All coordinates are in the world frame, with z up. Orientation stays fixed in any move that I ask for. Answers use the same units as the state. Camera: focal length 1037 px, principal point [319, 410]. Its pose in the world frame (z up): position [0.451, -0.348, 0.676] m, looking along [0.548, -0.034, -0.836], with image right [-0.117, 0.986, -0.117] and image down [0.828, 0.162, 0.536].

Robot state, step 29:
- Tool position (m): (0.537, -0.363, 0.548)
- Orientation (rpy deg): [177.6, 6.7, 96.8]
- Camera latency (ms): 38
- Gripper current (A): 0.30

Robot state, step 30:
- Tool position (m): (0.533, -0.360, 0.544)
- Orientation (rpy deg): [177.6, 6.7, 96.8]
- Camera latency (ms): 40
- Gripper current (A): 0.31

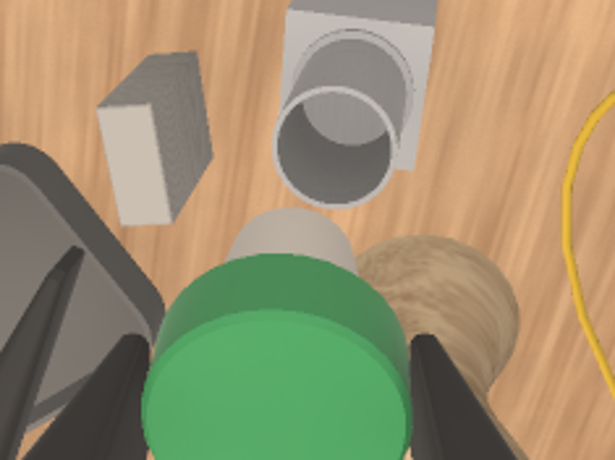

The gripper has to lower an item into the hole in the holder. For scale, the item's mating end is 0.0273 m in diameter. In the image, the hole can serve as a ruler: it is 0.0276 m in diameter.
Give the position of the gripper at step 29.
(0.537, -0.363, 0.548)
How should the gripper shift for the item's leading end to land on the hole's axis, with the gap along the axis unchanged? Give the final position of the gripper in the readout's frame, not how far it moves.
(0.538, -0.360, 0.544)
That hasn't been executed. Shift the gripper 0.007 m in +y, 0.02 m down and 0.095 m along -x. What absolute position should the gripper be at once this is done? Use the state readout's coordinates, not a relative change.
(0.438, -0.353, 0.524)
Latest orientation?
[177.6, 6.7, 96.8]
